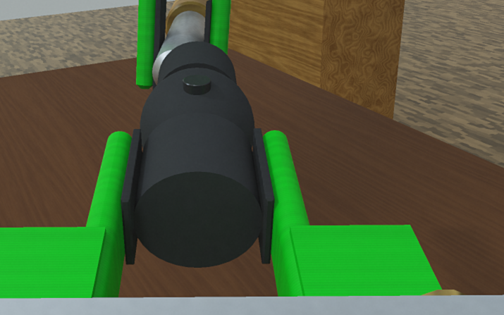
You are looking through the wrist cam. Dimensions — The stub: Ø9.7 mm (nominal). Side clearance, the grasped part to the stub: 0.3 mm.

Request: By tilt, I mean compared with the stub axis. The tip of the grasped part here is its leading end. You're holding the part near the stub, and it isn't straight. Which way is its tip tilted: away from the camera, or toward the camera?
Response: toward

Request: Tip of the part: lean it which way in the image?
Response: Right

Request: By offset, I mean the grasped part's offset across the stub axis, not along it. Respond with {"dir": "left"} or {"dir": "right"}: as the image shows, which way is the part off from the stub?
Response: {"dir": "right"}
